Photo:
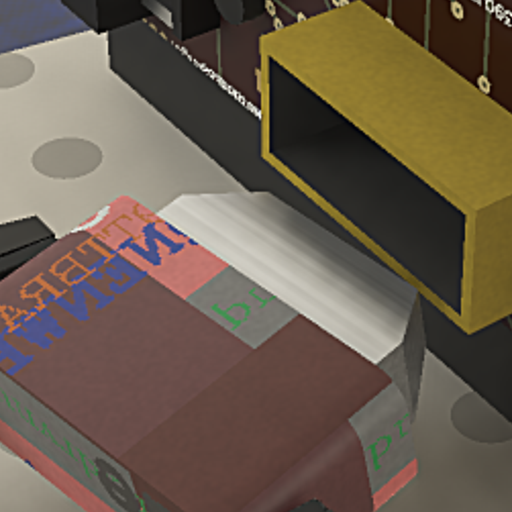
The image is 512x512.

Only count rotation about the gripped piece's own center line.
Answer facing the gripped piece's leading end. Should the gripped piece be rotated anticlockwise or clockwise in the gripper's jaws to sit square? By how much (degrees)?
Clockwise, 0.7°

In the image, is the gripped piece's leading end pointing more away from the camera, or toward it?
Away
